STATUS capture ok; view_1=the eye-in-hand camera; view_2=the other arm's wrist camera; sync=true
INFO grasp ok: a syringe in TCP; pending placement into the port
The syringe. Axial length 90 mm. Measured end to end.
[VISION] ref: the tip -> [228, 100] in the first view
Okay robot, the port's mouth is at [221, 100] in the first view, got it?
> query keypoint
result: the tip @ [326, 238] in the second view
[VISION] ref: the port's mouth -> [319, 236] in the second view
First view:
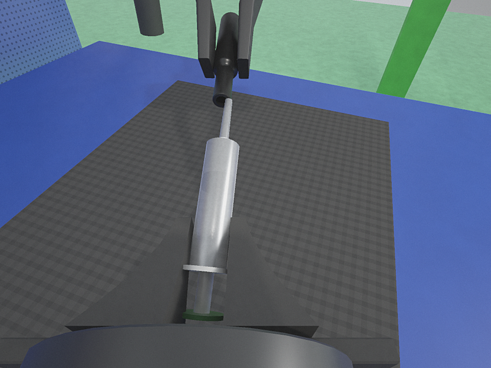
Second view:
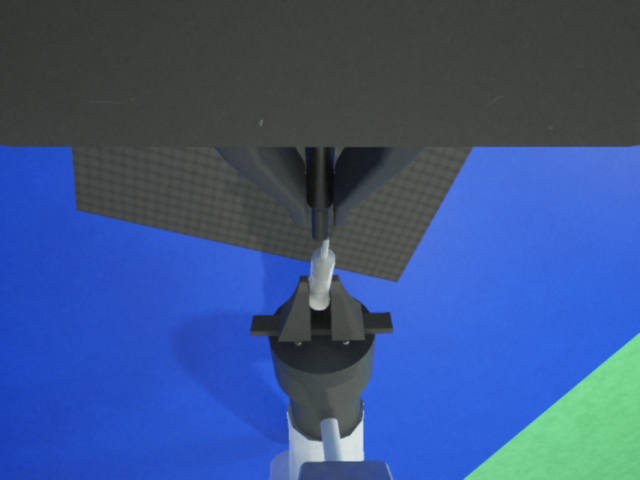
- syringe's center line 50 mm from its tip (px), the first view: [215, 206]
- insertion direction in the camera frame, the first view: [0.04, -0.83, 0.56]
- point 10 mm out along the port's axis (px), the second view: [319, 248]
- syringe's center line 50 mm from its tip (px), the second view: [320, 276]
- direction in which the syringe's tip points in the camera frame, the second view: [0.06, -0.50, -0.86]
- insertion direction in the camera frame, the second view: [0.00, -0.70, -0.71]
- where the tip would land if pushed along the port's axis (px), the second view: [326, 237]
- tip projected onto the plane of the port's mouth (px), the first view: [228, 99]
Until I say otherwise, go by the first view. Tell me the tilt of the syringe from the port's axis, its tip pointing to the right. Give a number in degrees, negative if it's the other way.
+1
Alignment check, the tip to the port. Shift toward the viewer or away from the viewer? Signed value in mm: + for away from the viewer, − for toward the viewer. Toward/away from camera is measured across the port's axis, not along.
+1.3
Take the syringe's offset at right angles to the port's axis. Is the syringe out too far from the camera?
No
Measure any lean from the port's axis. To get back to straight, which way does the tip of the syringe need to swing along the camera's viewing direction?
Away from the camera
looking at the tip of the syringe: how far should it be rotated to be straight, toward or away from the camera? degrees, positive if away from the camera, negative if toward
+15°
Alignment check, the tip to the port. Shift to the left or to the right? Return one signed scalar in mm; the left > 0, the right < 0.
+3.2
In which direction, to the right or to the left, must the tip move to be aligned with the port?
left
